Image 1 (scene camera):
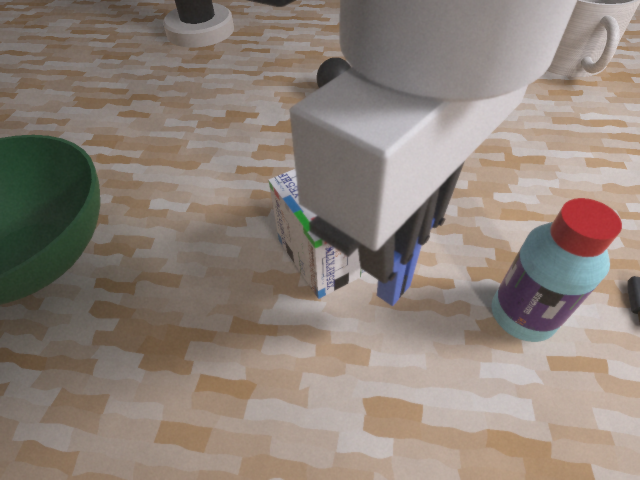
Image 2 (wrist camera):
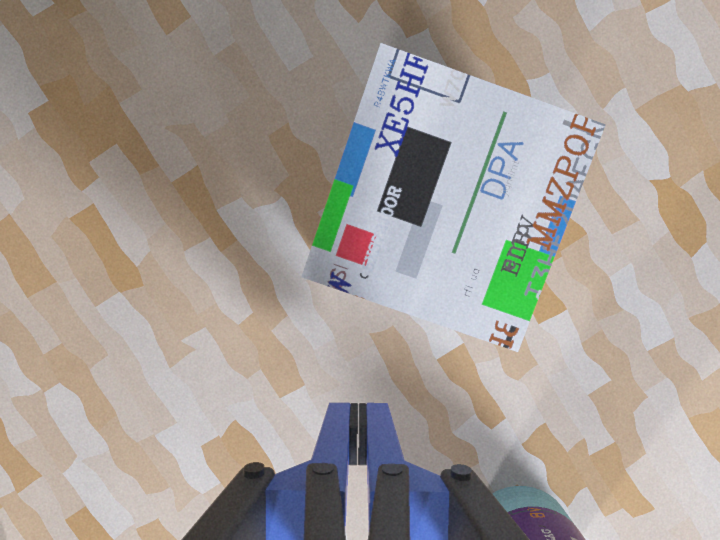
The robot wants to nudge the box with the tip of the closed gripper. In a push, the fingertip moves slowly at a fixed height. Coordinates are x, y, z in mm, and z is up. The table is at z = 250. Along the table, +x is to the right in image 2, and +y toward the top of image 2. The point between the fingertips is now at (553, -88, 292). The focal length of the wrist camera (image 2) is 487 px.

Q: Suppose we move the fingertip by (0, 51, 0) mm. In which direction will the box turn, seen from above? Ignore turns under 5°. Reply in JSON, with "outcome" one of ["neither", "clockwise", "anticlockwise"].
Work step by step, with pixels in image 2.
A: The push goes from (358, 420) to (359, 261).
In image 2, it goes mostly up.
The center of mass is at (432, 206). Projected to the push's height, it's at (437, 205).
The push's line passes left of the center of mass.
Pushing up, left of the center of mass, turns it clockwise.
Answer: {"outcome": "clockwise"}
